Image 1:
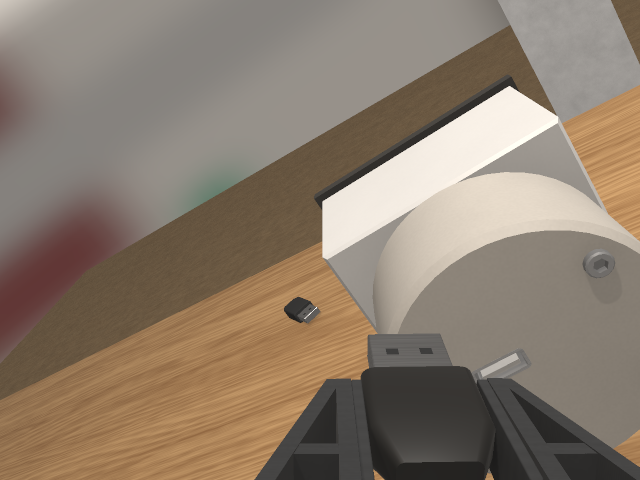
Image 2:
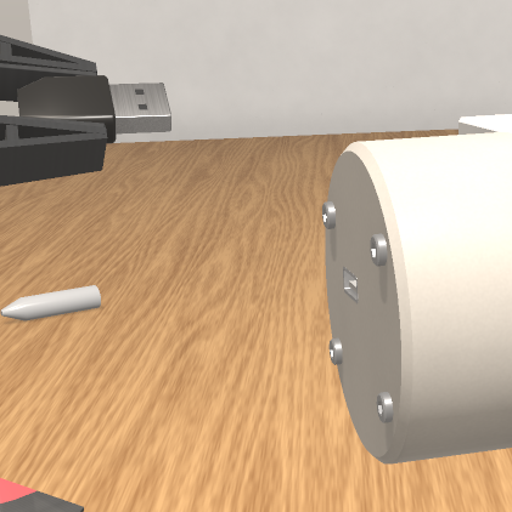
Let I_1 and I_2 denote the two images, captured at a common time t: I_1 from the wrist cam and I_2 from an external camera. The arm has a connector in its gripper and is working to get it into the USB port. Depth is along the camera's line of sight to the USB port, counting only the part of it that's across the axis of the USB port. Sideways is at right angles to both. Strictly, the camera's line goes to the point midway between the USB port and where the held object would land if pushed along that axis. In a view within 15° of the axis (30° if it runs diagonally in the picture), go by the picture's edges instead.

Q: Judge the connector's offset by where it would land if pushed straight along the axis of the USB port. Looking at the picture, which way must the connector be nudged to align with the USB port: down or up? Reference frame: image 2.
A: Down
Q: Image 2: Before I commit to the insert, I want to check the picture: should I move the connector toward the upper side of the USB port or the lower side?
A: Move it toward the lower side in the picture.
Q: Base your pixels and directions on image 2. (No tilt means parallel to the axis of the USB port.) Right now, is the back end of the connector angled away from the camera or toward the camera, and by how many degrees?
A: Toward the camera, 2 degrees
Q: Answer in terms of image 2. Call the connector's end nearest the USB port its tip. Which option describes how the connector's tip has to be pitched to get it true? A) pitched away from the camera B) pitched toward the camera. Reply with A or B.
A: B
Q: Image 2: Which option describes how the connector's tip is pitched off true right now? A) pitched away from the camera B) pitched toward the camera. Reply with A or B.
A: A
